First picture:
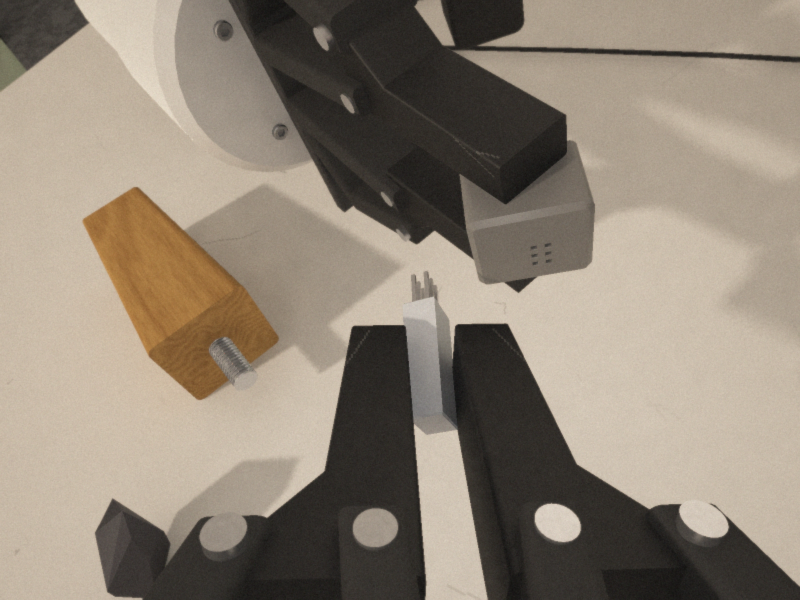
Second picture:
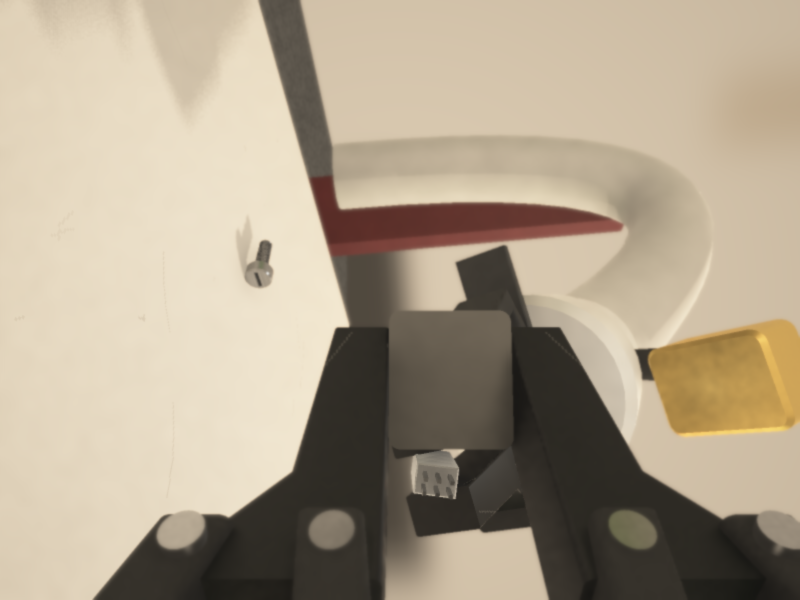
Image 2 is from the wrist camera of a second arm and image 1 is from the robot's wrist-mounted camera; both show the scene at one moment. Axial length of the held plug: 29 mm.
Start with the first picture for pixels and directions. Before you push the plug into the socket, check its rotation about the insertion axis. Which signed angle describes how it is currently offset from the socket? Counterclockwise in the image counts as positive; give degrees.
+8°

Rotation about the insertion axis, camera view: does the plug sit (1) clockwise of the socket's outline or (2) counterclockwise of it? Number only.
2

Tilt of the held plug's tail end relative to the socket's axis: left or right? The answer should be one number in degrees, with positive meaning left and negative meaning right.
0

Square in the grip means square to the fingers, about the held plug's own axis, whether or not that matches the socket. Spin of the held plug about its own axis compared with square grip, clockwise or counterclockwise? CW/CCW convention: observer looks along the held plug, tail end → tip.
Counterclockwise
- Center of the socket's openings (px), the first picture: [541, 255]
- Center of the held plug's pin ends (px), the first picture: [424, 280]
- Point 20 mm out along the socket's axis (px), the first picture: [561, 348]
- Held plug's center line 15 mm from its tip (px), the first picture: [428, 349]
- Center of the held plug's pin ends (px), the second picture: [438, 488]
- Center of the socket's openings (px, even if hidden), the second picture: [432, 368]
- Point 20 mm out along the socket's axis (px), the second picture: [427, 368]
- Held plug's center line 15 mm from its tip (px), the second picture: [433, 473]
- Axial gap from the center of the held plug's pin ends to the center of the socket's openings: 2.0 mm
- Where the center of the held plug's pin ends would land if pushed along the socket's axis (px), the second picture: [439, 490]
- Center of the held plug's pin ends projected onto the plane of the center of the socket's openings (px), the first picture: [423, 272]
